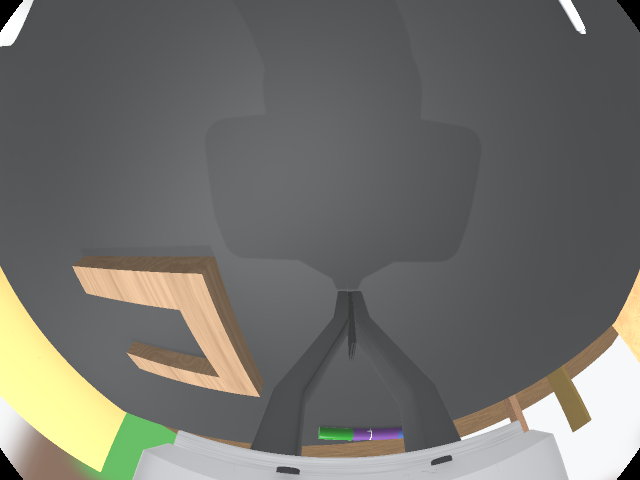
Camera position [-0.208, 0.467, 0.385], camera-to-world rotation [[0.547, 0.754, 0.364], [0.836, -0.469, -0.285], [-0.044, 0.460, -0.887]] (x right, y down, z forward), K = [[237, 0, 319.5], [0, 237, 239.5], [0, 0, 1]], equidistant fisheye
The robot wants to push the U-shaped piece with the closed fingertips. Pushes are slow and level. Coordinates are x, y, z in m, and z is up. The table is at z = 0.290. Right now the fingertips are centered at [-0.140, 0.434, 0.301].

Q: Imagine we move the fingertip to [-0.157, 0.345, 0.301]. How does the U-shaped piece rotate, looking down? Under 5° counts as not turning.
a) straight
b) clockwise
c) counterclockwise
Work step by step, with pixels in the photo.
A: The push goes from [348, 301] to [205, 332].
In the photo, it goes mostly left.
The center of mass is at [172, 335].
The push's line passes through the center of mass.
Pushing left, through the center of mass, slides it with almost no turn.
Answer: a
